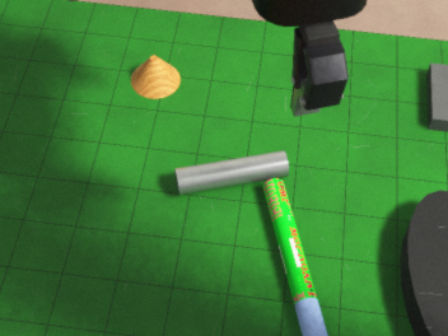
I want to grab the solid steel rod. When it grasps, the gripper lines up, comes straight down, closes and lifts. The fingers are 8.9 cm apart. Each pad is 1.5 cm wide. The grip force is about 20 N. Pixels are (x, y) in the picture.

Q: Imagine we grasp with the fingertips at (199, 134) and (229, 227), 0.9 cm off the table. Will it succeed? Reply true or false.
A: true
